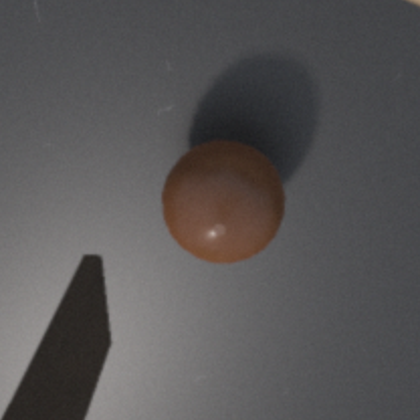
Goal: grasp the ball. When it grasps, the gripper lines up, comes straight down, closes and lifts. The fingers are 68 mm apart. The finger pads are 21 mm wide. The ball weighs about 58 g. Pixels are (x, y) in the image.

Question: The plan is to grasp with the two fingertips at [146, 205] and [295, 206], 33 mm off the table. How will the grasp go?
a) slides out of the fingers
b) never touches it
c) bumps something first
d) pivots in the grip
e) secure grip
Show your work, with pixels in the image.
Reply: Way in: clear.
The fingers overlap it by 24 mm from their tips.
Width at the pads: 54 mm
Once gripped, the pads press on it about 10° from head-on.
Weight: about 58 g
Center of mass: [223, 202], 1 mm horizontally from the middle of where it's gripped
The pads can hold that.
Answer: e
